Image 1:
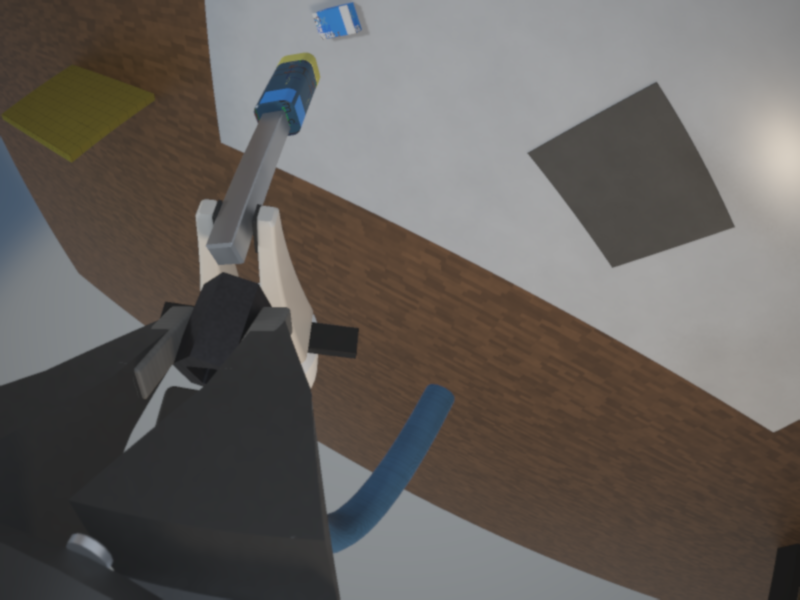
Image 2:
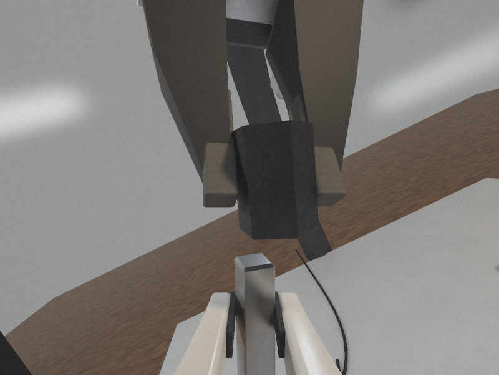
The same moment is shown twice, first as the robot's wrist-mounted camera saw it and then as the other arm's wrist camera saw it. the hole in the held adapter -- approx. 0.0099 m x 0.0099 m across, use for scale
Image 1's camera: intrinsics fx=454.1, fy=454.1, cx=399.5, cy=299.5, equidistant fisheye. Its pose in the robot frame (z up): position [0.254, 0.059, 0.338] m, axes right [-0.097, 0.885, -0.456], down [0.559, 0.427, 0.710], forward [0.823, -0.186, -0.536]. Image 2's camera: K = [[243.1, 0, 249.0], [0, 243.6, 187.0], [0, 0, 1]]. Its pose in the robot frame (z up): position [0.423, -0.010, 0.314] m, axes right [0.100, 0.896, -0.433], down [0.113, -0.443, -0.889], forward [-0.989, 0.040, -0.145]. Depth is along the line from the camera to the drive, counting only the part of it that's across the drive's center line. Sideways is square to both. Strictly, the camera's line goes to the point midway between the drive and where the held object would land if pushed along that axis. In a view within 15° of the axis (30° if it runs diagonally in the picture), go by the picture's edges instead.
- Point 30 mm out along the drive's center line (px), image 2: (252, 154)

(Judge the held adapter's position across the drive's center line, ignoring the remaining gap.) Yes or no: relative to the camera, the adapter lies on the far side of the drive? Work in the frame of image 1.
Yes
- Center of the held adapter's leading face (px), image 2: (278, 228)
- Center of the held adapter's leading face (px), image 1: (238, 294)

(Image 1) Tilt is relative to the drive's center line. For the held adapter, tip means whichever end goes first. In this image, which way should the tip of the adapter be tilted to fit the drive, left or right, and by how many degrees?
Left, 4 degrees
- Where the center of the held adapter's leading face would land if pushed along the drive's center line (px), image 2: (278, 264)
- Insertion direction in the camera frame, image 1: [0.05, -0.83, 0.56]
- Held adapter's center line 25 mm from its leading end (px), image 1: (210, 371)
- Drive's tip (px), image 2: (253, 259)

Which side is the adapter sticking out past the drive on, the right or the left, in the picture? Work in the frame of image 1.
right
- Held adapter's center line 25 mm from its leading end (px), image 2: (270, 133)
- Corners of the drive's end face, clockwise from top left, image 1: (207, 248), (230, 246), (240, 263), (218, 265)
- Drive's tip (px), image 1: (224, 256)
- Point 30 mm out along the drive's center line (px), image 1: (196, 346)
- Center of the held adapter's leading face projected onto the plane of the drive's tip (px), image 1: (246, 266)

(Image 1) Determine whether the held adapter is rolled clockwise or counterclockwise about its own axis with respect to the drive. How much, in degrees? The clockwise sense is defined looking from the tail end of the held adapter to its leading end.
Counterclockwise, 1°
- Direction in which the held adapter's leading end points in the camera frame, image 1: [0.11, -0.81, 0.58]

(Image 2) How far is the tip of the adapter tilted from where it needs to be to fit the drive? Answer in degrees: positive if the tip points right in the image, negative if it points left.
+4°

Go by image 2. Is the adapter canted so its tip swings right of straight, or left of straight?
Right
